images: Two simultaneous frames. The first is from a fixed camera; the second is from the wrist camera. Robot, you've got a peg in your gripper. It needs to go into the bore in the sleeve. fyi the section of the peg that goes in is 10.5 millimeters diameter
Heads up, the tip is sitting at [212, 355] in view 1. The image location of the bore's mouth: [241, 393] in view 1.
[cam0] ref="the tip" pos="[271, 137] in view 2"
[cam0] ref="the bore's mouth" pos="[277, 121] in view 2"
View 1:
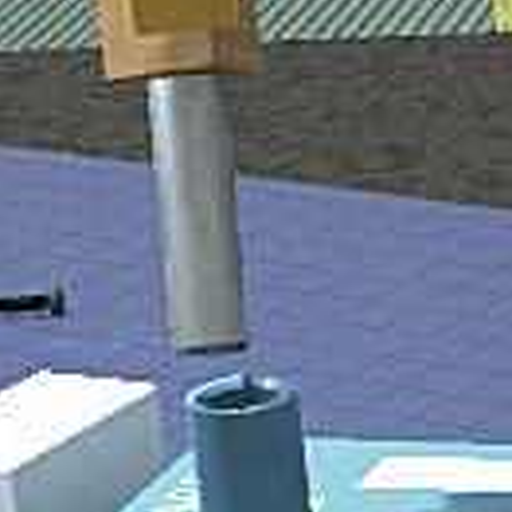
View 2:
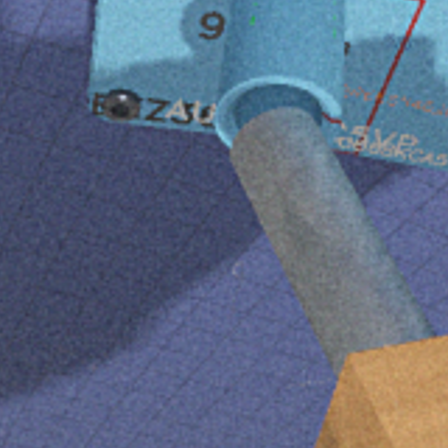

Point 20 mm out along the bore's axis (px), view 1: [224, 253]
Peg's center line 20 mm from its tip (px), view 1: [198, 208]
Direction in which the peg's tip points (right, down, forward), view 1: [0.10, 0.99, -0.02]
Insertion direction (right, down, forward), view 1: [0.08, 0.93, 0.36]
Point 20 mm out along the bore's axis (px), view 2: [268, 250]
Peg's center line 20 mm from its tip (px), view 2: [334, 258]
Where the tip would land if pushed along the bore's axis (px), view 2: [274, 102]
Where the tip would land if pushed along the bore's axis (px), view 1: [217, 395]
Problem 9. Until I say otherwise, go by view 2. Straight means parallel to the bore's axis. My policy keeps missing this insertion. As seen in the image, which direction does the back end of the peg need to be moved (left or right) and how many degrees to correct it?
Left, 22 degrees
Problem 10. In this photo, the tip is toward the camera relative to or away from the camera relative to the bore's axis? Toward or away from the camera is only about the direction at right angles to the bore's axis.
Toward
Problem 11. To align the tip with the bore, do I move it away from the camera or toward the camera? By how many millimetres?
Away, 3 mm
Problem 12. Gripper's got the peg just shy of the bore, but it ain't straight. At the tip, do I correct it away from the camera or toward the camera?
Toward
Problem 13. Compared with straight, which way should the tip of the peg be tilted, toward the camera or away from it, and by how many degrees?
Toward the camera, 5°
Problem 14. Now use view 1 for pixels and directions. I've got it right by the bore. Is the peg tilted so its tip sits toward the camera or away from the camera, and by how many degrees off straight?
Tip toward the camera, 22°
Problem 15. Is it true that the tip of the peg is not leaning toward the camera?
No
